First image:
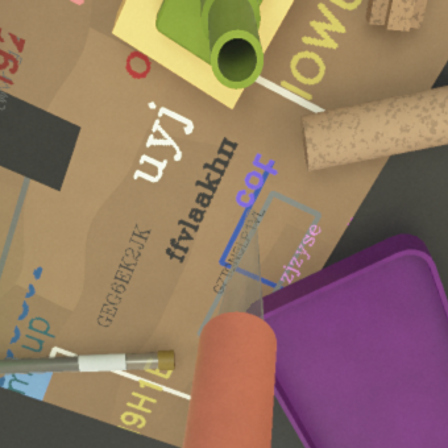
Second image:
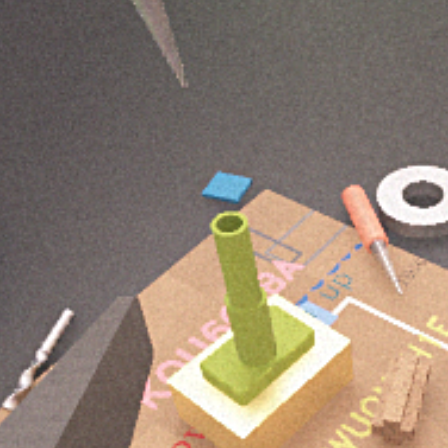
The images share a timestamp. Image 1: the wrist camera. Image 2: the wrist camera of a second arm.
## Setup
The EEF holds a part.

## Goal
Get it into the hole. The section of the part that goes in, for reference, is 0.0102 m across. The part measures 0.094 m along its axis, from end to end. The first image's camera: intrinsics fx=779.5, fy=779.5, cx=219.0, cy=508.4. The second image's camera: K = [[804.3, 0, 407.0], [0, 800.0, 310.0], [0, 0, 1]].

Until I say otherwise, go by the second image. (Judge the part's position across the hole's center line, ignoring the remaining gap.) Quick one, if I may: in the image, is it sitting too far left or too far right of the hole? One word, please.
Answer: left
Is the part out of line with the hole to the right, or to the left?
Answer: left
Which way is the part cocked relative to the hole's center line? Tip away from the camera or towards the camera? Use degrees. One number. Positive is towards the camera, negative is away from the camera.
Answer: -4
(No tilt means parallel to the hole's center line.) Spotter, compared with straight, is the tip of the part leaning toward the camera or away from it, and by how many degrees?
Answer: Away from the camera, 4°
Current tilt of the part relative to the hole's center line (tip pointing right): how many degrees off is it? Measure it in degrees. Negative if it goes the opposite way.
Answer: 9
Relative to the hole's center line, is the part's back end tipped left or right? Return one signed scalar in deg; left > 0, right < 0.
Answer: 9
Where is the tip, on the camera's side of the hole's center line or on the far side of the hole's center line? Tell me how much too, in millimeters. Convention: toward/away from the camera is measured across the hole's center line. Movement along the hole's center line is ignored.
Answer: 10.6 mm to the camera's side
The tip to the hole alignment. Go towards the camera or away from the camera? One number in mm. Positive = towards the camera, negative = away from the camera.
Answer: -10.6
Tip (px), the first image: [251, 212]
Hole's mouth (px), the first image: [237, 60]
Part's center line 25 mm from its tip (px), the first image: [244, 282]
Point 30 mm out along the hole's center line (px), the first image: [242, 96]
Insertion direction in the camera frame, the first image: [-0.03, -0.70, 0.71]
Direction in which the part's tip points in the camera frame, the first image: [0.08, -0.79, 0.61]
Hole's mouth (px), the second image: [229, 223]
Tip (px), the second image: [184, 85]
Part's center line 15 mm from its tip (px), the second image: [167, 46]
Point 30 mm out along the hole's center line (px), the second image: [216, 163]
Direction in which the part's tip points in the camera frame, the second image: [0.13, 0.57, 0.81]
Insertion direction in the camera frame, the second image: [0.00, 0.67, 0.74]
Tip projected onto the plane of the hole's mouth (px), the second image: [221, 243]
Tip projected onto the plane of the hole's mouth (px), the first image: [237, 105]
